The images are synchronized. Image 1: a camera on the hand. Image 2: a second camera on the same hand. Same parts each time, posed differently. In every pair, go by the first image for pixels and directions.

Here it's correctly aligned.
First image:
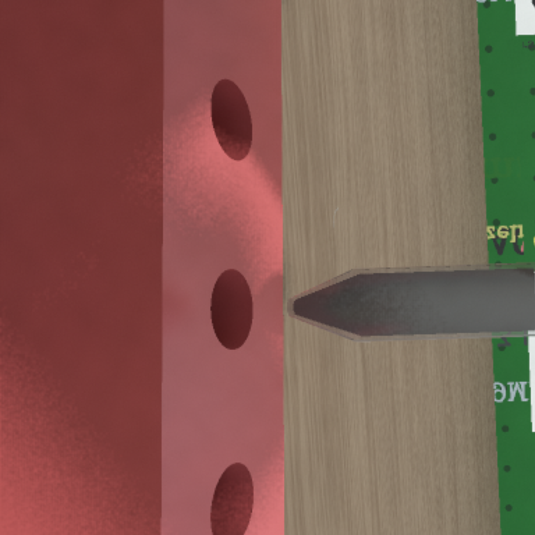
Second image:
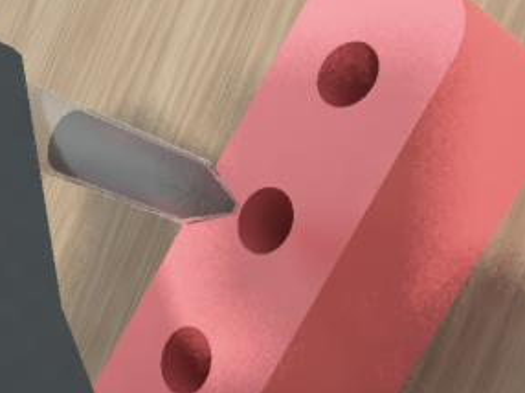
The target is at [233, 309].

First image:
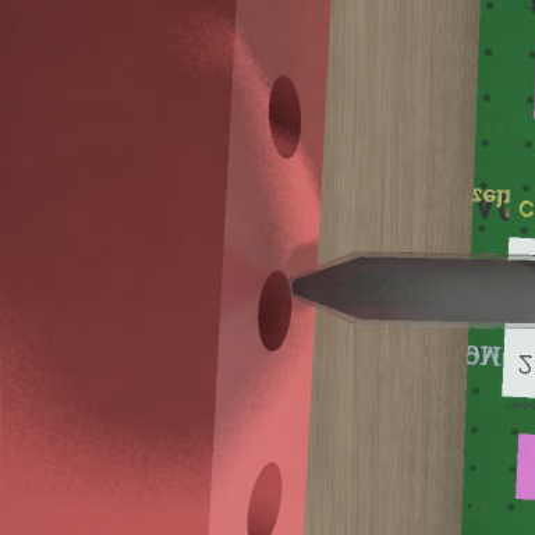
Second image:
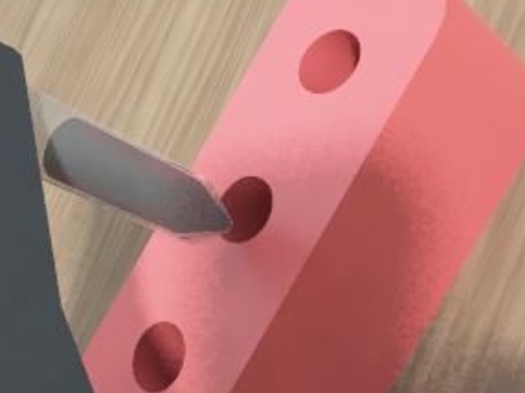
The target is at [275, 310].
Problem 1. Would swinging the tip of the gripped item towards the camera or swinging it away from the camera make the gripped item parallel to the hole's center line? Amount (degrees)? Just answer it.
2° towards
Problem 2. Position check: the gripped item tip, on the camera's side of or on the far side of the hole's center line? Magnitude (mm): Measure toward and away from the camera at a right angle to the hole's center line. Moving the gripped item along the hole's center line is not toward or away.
0.6 mm to the camera's side
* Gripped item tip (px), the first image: [289, 286]
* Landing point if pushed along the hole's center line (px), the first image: [275, 285]

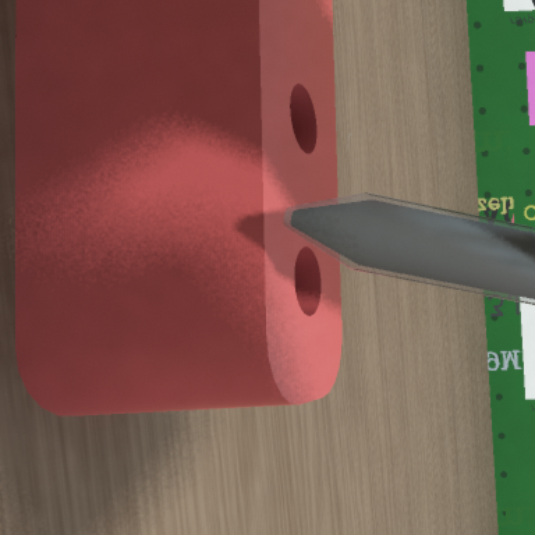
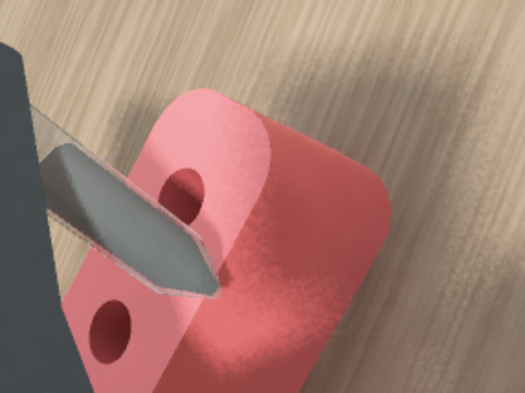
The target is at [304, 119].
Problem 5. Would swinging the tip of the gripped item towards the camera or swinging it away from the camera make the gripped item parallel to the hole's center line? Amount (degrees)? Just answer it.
4° away
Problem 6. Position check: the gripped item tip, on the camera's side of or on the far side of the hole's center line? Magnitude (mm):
26.9 mm to the camera's side
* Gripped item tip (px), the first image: [287, 216]
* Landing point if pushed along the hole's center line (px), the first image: [238, 219]
